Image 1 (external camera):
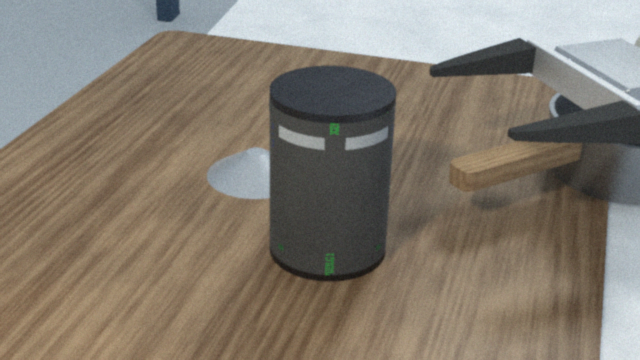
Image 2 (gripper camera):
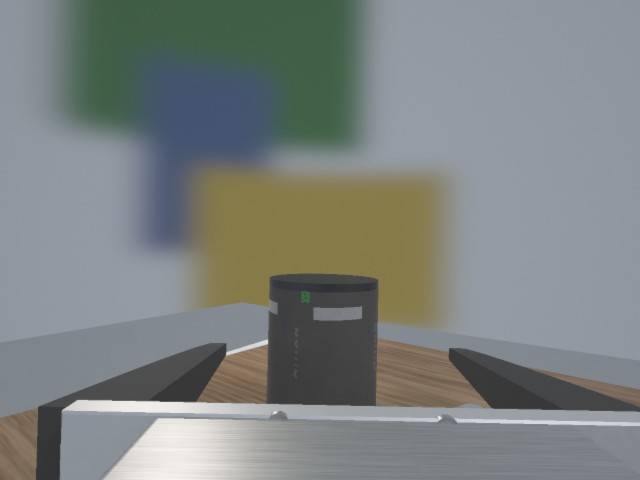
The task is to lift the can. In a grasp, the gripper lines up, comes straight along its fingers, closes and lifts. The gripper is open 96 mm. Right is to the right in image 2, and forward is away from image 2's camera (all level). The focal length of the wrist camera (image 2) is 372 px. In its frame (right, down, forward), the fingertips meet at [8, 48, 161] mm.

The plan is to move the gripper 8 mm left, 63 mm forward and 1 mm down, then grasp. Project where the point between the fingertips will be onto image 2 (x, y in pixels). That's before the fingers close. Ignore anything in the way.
[319, 321]

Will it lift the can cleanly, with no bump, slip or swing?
No

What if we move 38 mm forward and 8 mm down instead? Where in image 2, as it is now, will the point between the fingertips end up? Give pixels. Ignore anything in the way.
[334, 346]

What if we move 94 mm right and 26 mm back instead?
[602, 378]

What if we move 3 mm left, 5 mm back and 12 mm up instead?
[331, 325]

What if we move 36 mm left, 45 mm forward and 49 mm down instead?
[267, 416]

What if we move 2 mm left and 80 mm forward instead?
[328, 315]

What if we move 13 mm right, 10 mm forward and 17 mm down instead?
[365, 382]

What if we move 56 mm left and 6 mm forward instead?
[212, 343]

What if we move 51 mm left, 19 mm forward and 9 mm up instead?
[231, 317]
